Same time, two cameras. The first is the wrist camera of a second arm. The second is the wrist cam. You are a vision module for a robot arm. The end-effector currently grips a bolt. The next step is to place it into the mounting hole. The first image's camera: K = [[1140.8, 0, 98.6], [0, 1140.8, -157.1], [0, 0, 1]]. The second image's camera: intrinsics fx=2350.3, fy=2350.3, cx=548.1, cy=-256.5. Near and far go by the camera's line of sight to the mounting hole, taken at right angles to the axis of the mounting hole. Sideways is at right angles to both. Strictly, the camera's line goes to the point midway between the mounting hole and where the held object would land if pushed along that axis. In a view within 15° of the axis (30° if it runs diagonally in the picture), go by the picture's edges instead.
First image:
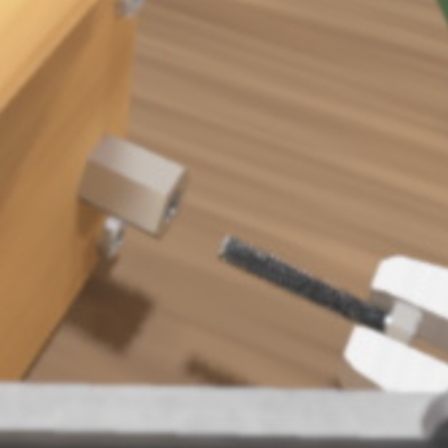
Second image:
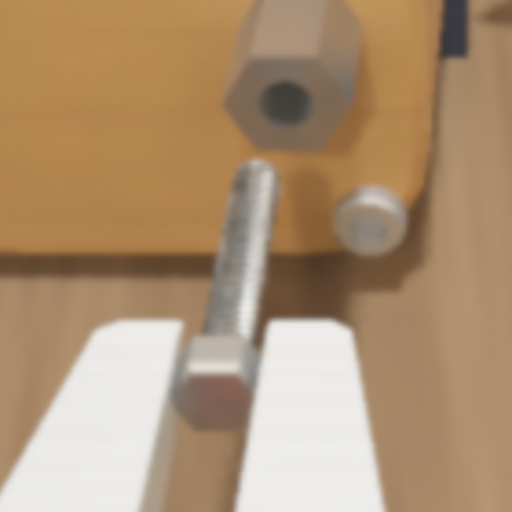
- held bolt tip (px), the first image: (224, 246)
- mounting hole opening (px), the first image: (173, 204)
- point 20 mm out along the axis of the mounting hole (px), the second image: (258, 251)
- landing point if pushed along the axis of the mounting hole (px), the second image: (269, 118)
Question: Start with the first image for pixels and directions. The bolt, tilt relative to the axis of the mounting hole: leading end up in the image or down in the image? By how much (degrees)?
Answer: 0°
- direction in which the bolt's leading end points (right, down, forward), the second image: [0.00, -0.44, 0.90]
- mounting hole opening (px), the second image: (286, 104)
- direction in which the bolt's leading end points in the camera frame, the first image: [-0.87, -0.31, 0.37]
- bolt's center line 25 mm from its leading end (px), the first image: (404, 333)
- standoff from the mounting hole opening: 8.6 mm
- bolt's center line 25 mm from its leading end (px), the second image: (218, 389)
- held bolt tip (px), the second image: (257, 179)
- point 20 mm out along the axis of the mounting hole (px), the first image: (309, 269)
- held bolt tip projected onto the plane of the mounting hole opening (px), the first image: (167, 219)
